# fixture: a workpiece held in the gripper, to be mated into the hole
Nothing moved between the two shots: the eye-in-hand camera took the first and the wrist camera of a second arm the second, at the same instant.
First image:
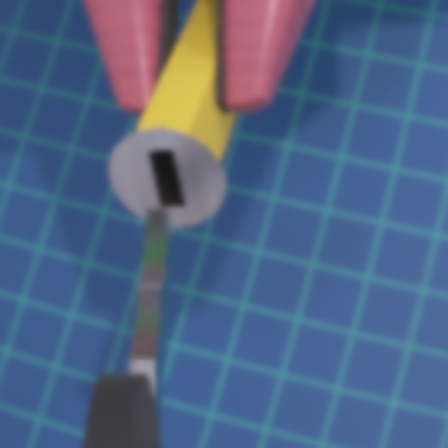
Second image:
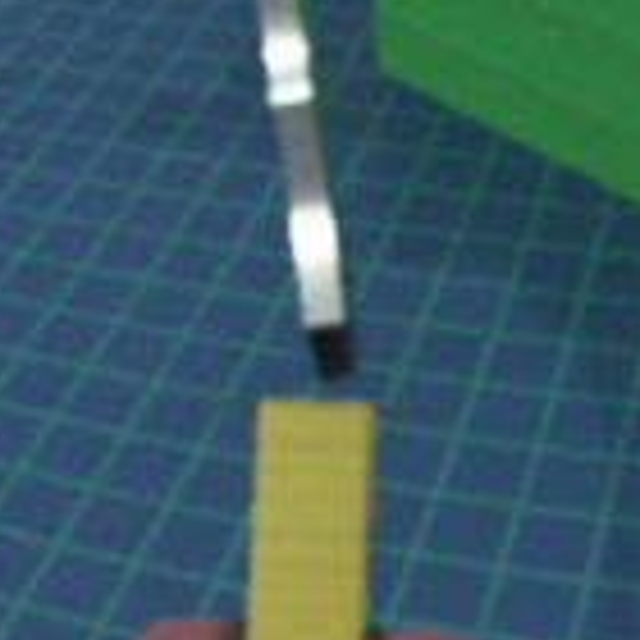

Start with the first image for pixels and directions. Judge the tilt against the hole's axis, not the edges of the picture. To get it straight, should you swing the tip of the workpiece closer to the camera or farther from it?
closer
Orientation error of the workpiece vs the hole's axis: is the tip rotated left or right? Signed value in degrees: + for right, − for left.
-9
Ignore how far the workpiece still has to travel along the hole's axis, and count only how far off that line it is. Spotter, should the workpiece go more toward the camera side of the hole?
Yes
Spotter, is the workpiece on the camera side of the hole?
No
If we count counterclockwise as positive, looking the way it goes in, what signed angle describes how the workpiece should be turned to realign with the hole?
6°
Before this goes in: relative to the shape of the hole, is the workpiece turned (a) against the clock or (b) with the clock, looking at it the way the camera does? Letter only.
b
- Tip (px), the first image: x=160, y=215
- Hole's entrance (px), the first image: x=166, y=178
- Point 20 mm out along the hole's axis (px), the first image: x=115, y=303
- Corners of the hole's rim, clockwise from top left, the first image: x=147, y=150, x=173, y=149, x=186, y=206, x=160, y=206
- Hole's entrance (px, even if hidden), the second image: x=320, y=409
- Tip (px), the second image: x=339, y=379
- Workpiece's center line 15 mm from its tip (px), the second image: x=302, y=130
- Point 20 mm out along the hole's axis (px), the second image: x=337, y=64
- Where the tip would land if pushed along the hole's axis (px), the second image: x=338, y=414
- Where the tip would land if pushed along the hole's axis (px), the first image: x=165, y=204
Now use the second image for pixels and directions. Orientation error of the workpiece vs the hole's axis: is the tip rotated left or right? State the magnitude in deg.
11° right
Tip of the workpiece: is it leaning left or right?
Right.
